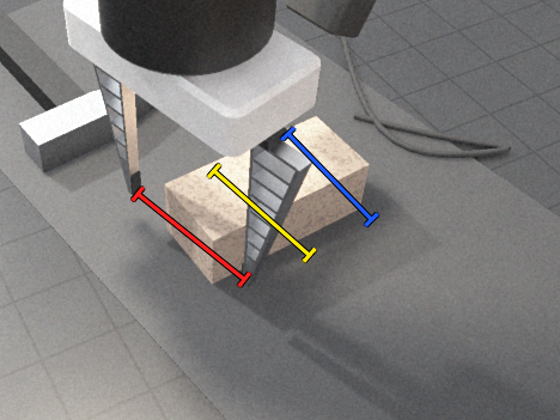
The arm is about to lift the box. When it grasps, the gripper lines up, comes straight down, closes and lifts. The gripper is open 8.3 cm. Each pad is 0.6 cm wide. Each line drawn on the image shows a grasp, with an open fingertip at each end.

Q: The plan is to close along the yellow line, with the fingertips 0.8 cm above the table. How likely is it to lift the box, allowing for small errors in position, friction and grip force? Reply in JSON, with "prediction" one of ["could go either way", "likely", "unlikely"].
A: {"prediction": "likely"}
